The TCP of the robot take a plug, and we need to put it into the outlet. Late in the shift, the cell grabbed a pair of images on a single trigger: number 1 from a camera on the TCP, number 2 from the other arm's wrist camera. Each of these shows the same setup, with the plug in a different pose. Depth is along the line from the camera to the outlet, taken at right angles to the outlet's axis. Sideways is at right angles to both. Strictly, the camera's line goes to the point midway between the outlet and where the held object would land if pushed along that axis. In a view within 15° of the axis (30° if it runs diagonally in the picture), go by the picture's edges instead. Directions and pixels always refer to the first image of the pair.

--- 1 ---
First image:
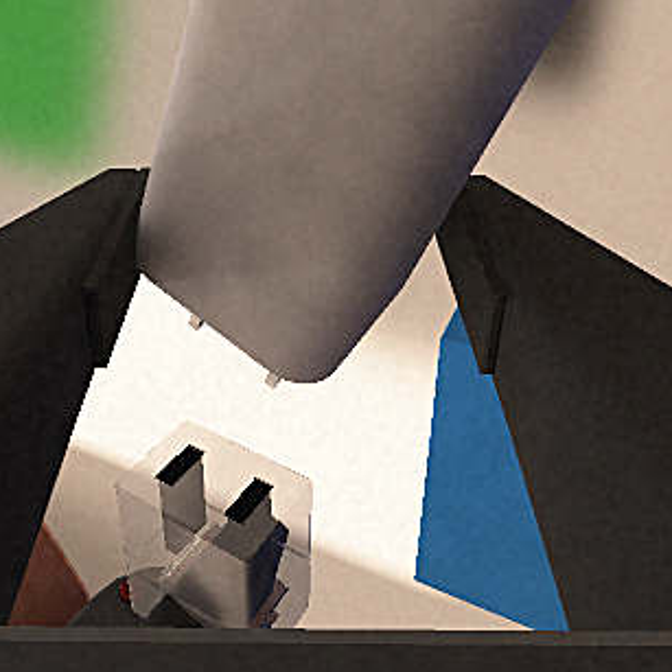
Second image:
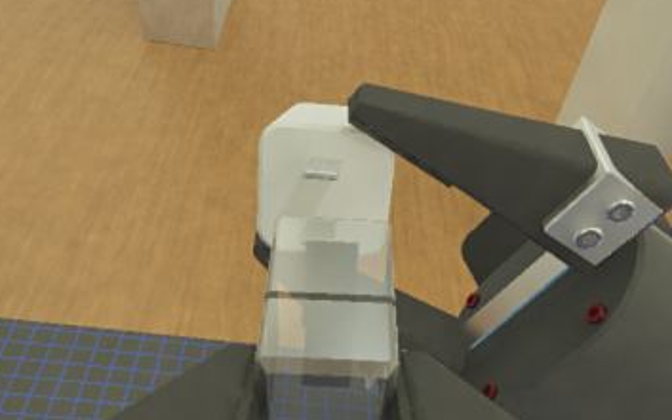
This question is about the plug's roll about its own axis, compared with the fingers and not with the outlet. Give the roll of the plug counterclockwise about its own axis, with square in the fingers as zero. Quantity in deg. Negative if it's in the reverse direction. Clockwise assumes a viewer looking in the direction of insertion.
-32.2
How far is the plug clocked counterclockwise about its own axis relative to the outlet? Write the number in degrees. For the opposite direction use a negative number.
+1.3
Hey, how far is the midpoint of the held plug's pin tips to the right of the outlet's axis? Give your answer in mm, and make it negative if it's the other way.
+5

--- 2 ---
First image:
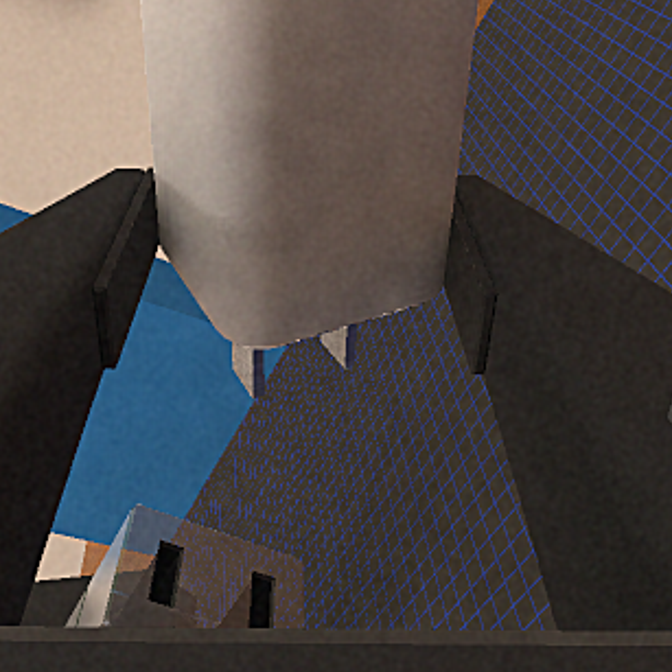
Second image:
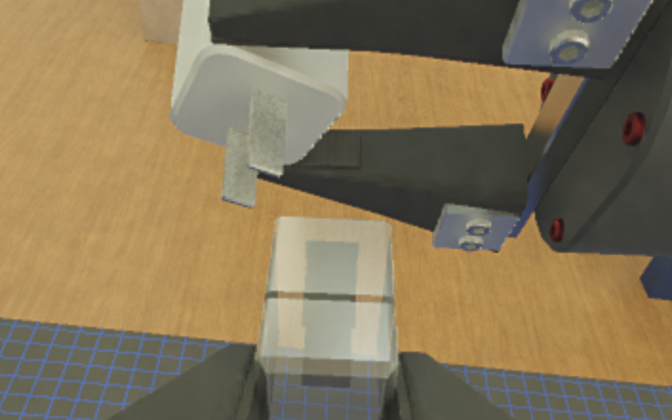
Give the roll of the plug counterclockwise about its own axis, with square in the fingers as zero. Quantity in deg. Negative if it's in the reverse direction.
+27.4
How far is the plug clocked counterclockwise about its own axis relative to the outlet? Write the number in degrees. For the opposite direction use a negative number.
+27.4

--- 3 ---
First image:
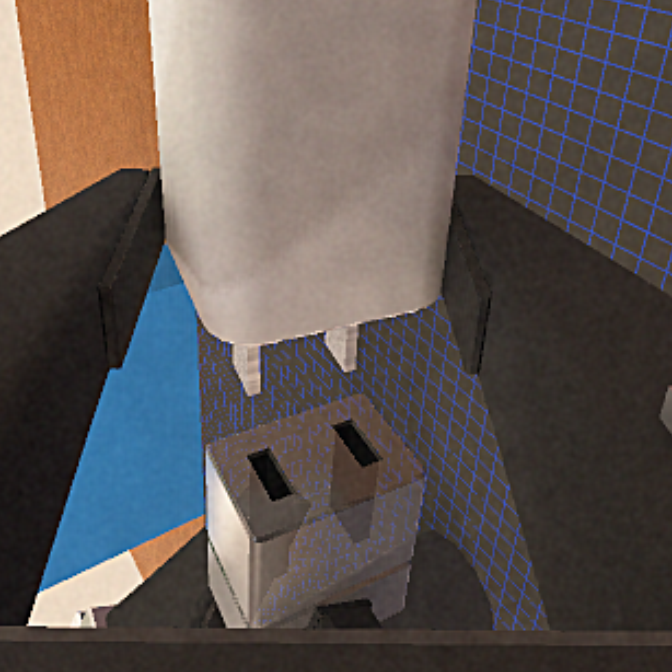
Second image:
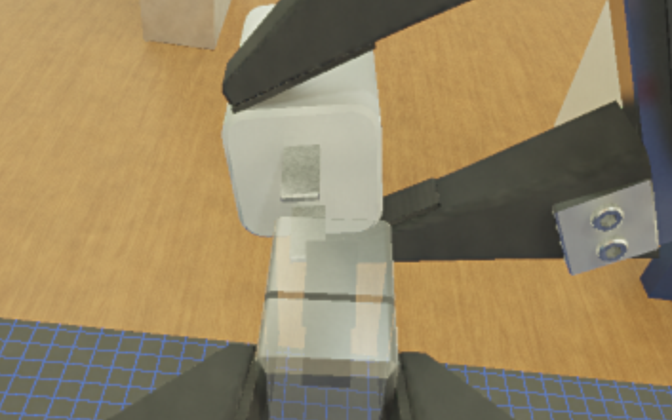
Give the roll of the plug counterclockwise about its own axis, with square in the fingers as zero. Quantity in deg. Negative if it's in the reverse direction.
+21.2
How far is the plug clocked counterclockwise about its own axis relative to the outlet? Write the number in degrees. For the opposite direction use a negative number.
-5.7
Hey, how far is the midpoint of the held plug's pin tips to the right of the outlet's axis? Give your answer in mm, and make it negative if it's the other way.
-3

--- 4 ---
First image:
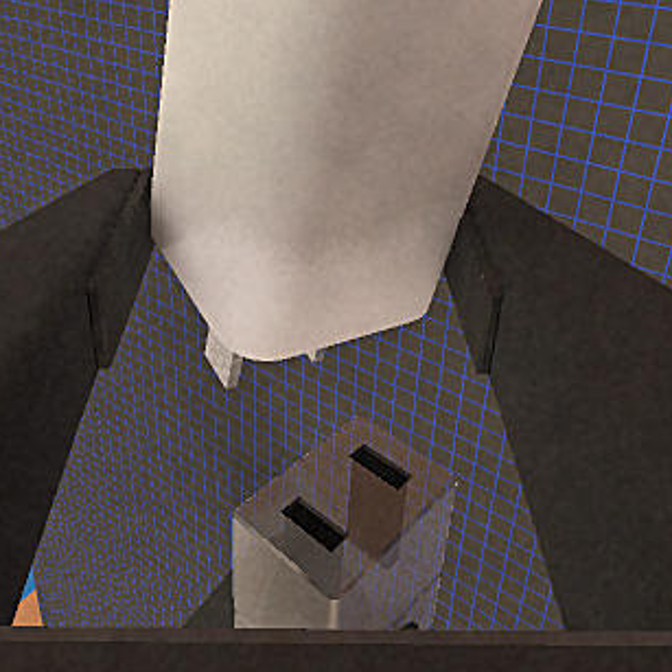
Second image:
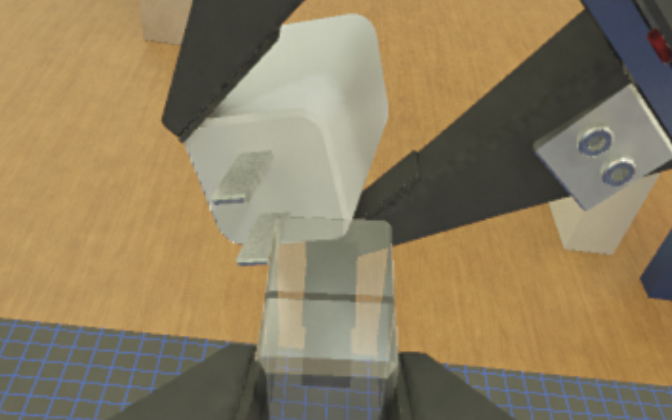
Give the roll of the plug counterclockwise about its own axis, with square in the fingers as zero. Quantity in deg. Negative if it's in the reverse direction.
+31.2
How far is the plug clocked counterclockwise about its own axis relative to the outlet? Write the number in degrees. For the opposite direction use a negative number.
-15.0
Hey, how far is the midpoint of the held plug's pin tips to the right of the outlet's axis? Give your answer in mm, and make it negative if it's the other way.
-12
